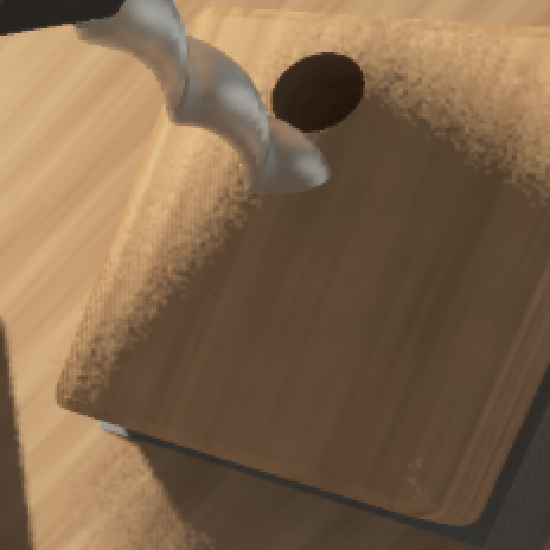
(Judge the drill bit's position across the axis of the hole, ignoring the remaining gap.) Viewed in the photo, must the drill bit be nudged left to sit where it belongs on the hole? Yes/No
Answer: No
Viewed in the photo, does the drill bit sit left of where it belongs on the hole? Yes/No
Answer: Yes
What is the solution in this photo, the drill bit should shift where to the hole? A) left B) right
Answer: B
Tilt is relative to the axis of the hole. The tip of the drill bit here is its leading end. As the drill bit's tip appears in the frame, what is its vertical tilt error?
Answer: Tip tilted down
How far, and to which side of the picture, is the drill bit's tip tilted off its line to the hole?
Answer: 3° to the right
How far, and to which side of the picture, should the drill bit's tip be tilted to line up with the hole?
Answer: 3° to the left
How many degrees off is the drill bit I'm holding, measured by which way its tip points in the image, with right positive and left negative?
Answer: 3°
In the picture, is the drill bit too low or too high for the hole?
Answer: It's too low in the picture.
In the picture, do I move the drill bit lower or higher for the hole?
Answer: Move it higher in the picture.
